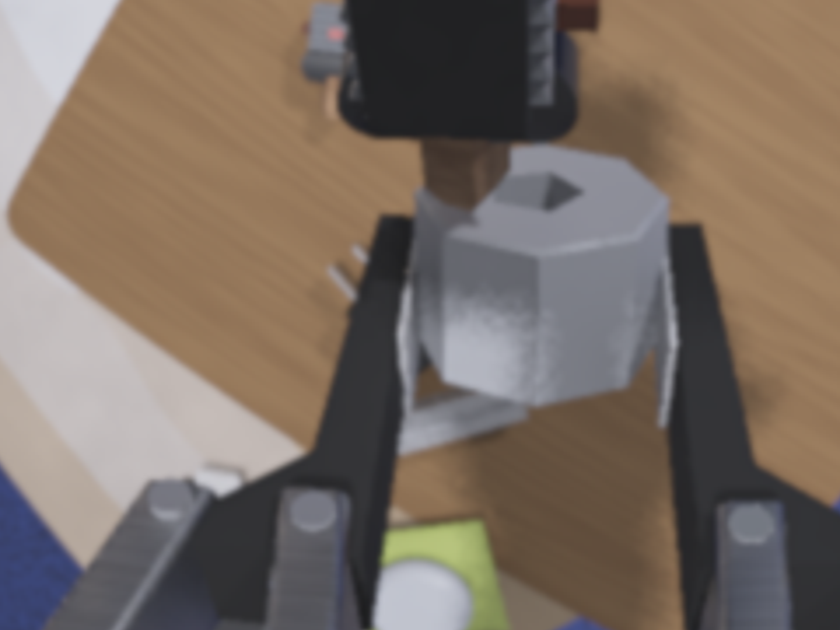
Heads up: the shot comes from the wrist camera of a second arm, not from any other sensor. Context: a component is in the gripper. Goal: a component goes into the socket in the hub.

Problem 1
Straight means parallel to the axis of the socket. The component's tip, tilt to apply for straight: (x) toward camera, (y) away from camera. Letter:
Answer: x

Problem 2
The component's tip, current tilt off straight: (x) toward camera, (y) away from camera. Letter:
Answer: y

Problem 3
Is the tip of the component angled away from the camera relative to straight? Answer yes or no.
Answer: yes

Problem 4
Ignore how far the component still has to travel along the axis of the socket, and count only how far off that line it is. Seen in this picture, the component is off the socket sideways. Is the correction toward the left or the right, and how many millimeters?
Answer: Toward the right, 8.6 mm

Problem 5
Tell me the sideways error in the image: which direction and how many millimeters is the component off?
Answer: Left, 8.6 mm

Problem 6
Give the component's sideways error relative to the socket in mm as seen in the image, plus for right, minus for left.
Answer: -8.6 mm

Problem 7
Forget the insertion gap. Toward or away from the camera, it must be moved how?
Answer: Away from the camera

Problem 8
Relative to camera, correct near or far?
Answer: Far
